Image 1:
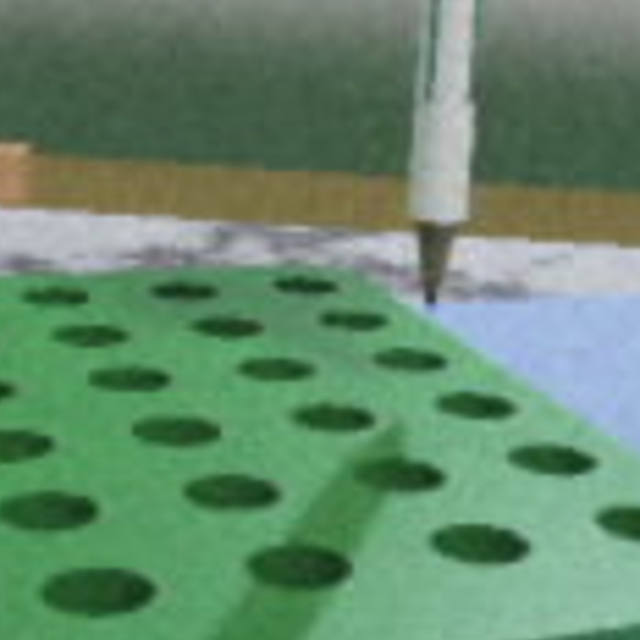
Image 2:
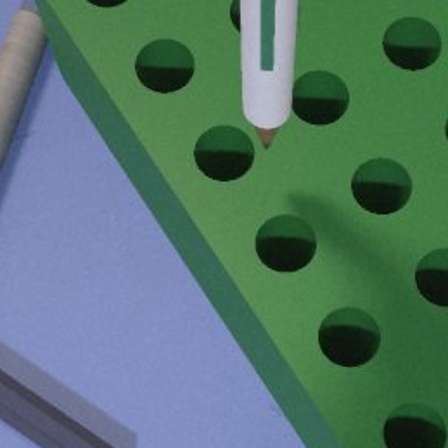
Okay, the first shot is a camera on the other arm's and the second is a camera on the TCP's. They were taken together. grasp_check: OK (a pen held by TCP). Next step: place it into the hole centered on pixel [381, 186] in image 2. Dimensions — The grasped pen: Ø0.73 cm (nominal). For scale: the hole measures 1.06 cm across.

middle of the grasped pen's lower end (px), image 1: (430, 309)
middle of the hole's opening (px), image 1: (275, 369)
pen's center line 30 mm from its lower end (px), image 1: (446, 78)
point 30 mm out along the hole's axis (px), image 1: (288, 146)
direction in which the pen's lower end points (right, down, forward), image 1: [-0.07, 0.98, 0.20]
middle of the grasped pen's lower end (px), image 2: (266, 147)
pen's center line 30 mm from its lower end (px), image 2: (268, 33)
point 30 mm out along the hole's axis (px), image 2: (406, 86)
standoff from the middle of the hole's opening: 10.6 mm
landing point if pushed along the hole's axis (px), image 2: (266, 178)
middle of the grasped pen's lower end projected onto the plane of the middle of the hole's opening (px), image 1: (424, 388)
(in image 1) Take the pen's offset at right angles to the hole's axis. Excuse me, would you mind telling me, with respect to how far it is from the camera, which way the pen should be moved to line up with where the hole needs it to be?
Farther from the camera
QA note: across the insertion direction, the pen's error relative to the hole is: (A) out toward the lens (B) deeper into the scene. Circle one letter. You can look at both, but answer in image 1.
A
